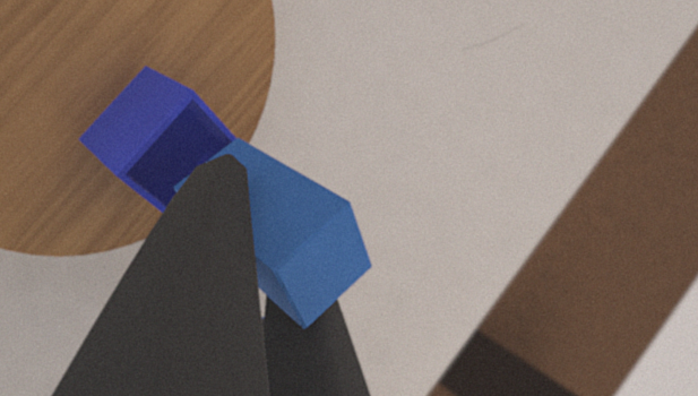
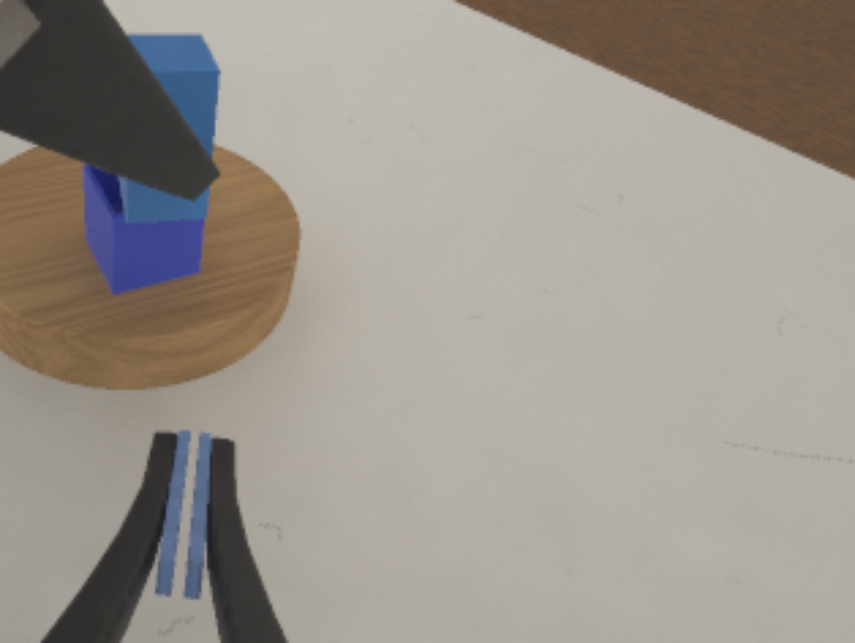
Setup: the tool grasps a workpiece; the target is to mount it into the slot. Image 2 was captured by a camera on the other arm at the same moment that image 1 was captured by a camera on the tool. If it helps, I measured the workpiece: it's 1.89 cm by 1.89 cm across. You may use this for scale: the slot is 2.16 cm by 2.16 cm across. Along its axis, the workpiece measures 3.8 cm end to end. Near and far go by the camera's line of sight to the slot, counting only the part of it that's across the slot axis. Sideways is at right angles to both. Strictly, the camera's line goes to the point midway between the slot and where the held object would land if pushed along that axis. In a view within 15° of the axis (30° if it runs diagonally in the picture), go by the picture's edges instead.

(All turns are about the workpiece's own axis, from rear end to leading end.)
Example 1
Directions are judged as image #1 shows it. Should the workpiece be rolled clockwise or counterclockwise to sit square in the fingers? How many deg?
Counterclockwise, 16 degrees
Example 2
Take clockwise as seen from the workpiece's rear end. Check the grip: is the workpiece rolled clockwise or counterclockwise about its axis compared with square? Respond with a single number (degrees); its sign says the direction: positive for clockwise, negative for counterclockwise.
16
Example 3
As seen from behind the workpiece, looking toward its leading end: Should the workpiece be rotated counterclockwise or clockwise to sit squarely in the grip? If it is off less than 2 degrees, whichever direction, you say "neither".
Counterclockwise
